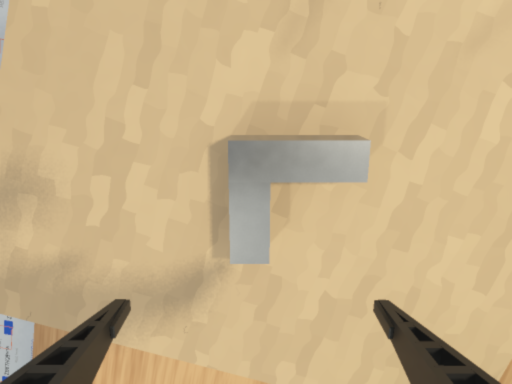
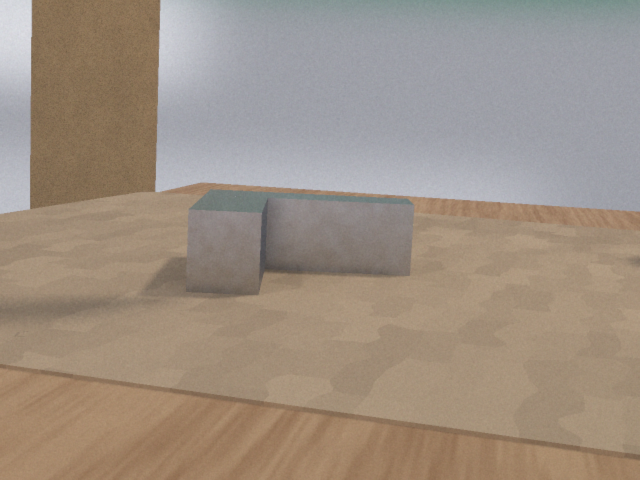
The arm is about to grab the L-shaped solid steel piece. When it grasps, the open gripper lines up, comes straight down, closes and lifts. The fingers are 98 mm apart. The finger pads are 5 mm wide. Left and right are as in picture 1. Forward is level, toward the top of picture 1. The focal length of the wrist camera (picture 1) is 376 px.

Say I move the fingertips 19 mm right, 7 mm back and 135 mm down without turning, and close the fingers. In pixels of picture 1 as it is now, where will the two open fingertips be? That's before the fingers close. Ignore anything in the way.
(213, 213) and (343, 214)

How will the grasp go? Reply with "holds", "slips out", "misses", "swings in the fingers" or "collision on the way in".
swings in the fingers
